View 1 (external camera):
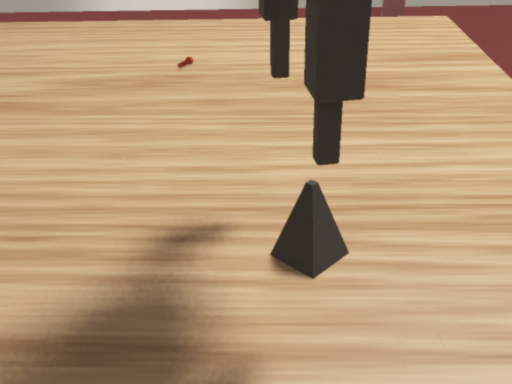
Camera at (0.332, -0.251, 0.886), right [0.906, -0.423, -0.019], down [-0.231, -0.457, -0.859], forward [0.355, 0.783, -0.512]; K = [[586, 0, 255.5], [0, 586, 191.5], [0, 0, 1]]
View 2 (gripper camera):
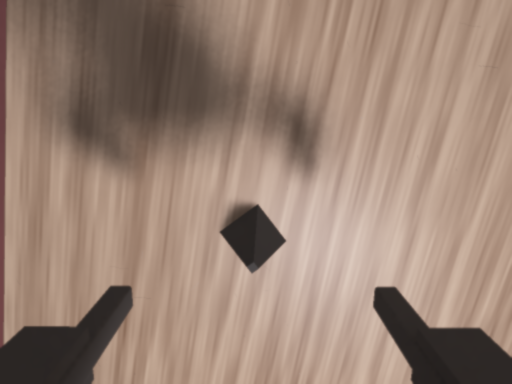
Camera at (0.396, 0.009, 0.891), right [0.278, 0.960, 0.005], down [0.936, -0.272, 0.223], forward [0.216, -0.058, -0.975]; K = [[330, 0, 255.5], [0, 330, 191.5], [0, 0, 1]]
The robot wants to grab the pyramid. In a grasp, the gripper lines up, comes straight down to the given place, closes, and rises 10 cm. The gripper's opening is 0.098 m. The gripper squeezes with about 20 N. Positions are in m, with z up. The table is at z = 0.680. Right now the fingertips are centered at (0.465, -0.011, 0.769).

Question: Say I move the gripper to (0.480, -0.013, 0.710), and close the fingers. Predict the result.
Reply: It slips out as the fingers close.

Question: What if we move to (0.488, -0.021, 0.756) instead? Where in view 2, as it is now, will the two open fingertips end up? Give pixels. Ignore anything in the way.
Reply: (142, 329) and (353, 329)

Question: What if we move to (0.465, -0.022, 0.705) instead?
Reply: (155, 243) and (318, 243)
